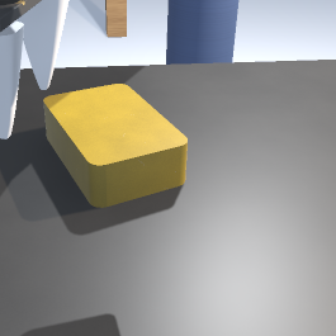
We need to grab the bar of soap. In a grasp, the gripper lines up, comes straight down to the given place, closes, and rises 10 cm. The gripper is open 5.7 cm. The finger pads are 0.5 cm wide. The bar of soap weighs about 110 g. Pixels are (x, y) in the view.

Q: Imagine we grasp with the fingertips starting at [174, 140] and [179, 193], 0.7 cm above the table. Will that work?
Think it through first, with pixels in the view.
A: Way in: clear.
The fingers overlap it by 2.0 cm from their tips.
They meet a corner or a slope.
That's too steep for friction to hold.
Answer: No.
